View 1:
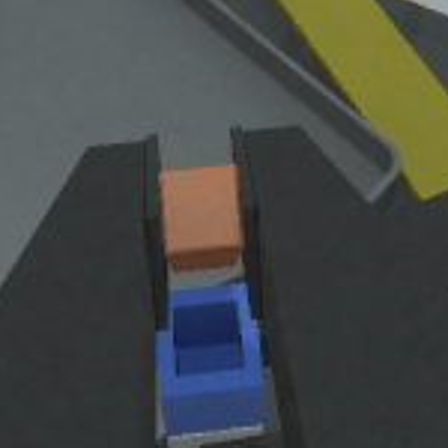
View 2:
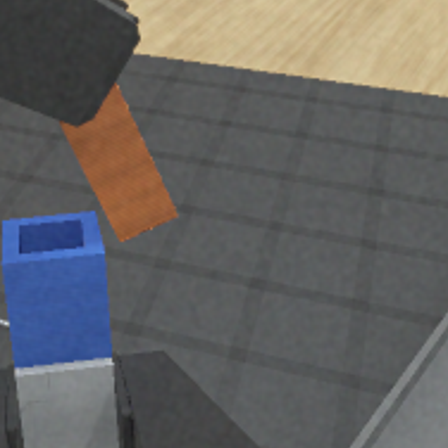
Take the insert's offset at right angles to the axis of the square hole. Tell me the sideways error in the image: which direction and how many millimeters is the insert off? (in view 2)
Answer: Right, 14 mm
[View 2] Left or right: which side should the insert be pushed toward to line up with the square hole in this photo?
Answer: left
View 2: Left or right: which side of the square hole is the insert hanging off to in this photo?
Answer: right
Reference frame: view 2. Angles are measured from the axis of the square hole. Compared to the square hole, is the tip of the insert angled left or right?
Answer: Right.
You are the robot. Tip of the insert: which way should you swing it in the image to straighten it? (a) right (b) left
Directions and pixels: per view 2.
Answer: b
